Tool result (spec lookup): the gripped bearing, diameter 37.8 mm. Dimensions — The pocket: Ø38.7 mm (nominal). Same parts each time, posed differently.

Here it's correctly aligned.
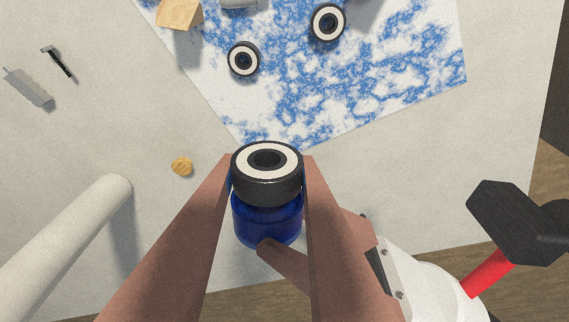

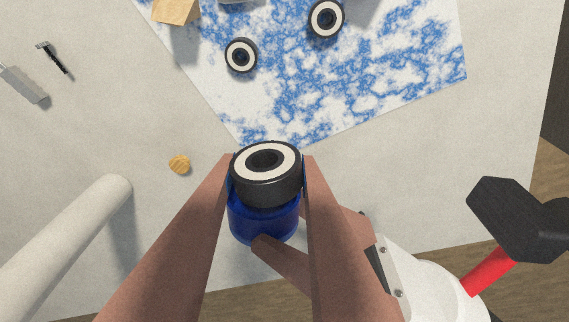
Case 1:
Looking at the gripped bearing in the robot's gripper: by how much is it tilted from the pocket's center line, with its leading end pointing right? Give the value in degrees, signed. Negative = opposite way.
8
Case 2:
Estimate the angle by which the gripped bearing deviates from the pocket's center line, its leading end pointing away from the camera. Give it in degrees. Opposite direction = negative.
0
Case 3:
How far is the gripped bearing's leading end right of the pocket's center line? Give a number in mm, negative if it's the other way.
3.5
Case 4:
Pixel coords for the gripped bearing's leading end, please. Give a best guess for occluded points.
(269, 182)

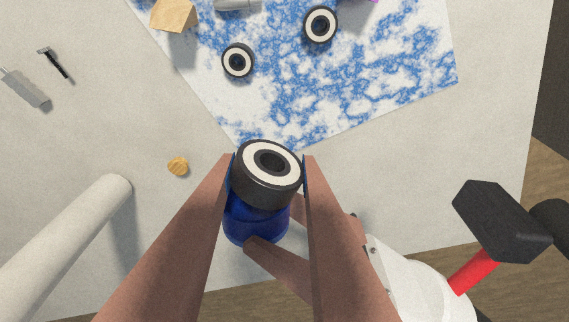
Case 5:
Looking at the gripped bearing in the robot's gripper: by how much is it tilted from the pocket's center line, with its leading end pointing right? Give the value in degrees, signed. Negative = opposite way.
-20
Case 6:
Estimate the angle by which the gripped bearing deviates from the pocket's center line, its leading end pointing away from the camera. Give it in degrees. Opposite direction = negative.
6
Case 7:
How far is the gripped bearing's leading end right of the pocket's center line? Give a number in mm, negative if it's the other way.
4.6
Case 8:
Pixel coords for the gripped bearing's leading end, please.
(262, 182)

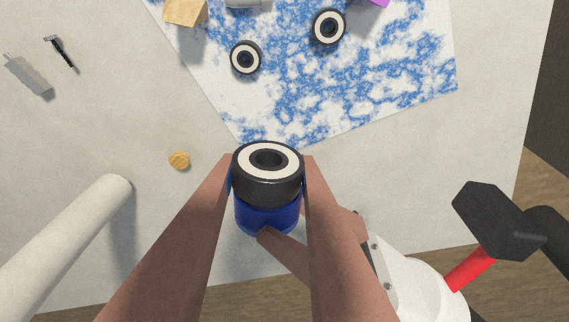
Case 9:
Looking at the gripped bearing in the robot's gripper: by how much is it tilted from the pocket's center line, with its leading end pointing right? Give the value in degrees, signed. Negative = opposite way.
-3
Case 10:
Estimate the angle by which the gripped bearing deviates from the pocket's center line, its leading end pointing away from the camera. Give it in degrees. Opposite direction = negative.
0
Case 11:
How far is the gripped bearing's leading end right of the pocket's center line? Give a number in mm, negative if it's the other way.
-1.2
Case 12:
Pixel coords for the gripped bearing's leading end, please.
(266, 182)

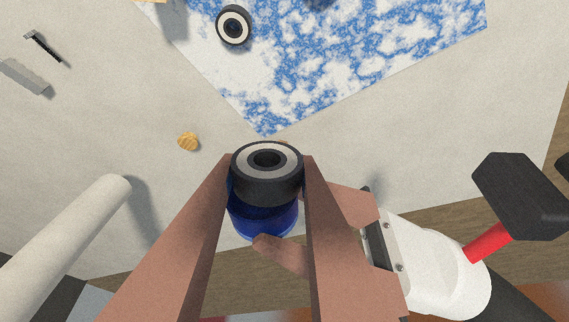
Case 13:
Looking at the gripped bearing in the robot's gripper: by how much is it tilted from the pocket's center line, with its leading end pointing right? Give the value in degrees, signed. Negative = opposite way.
-7
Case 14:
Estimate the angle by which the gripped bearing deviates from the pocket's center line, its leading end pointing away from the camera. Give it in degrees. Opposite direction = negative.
-9
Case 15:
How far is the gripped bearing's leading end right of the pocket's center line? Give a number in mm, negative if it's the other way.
4.7
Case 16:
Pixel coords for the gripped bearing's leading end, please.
(267, 182)

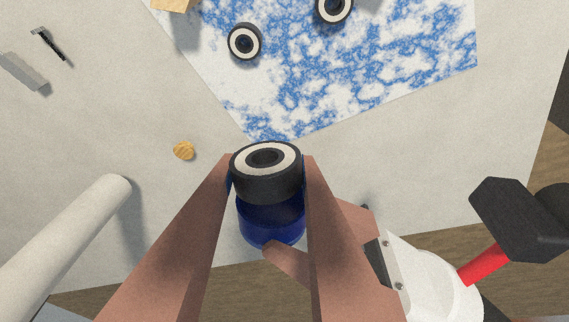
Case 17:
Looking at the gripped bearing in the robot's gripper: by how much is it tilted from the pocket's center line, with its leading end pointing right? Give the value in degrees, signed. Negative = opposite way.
7
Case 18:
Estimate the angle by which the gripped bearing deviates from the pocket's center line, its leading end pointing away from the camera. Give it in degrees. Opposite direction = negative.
-10
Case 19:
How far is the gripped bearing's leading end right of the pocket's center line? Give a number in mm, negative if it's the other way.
-1.9
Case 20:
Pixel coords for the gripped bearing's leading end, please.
(269, 181)

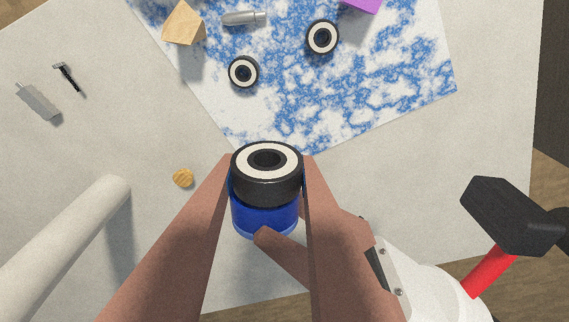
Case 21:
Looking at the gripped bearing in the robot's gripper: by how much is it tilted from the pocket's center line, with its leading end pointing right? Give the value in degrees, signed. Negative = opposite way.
0
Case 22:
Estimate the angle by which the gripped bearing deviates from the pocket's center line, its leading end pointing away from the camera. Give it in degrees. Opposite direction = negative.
5
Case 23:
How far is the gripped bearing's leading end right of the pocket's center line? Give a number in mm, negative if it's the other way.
1.7
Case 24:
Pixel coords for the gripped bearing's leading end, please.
(267, 182)

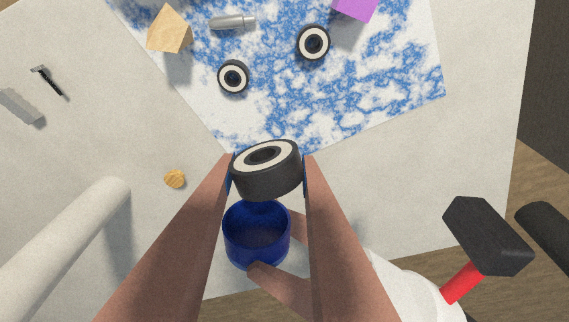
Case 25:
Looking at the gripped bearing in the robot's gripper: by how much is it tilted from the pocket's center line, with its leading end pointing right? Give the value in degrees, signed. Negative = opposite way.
16
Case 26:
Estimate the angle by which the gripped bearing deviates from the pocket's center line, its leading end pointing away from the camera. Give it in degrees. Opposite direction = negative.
-10
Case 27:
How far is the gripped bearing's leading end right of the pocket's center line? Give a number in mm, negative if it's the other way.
9.1
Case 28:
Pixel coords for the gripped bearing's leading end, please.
(271, 180)
